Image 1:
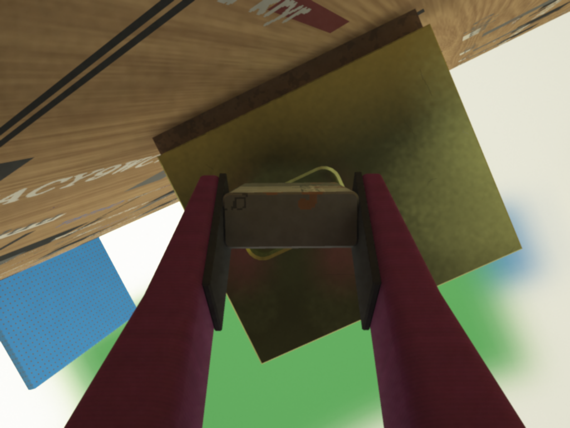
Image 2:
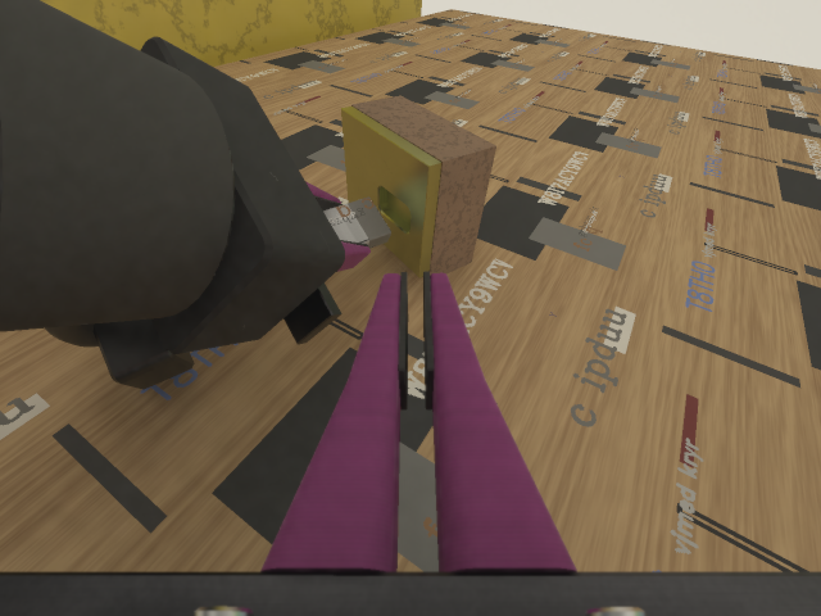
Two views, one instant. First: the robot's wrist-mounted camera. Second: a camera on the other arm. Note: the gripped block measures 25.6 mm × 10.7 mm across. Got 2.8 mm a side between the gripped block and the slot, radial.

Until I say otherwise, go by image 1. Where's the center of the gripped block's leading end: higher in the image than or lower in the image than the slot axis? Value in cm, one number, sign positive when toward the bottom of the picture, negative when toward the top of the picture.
-0.4

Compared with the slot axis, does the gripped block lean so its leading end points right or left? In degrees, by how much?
0°

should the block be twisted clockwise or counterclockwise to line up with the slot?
counterclockwise

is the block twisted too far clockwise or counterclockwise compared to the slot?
clockwise
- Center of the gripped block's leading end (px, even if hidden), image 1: (290, 203)
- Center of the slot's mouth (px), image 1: (292, 214)
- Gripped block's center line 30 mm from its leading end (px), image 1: (290, 219)
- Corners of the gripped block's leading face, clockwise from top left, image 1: (242, 184), (338, 183), (338, 221), (243, 222)
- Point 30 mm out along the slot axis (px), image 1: (293, 232)
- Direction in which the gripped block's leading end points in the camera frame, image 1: [0.01, -0.13, 0.99]
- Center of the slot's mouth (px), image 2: (393, 209)
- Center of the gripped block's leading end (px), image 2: (378, 219)
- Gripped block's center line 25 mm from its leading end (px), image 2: (338, 233)
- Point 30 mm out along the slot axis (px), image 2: (346, 225)
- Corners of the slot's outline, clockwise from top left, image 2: (378, 184), (410, 209), (408, 235), (378, 209)
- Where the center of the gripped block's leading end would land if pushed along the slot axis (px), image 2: (392, 214)
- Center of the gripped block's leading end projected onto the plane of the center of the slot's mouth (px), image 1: (290, 199)

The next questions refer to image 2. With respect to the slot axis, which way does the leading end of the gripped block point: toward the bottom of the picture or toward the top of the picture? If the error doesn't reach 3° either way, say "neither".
neither
